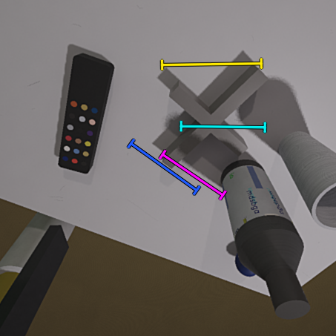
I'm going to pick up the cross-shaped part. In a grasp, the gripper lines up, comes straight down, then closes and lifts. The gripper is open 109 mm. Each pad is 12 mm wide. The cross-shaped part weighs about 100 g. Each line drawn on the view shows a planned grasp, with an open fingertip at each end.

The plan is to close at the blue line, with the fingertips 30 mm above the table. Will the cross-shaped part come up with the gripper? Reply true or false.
false
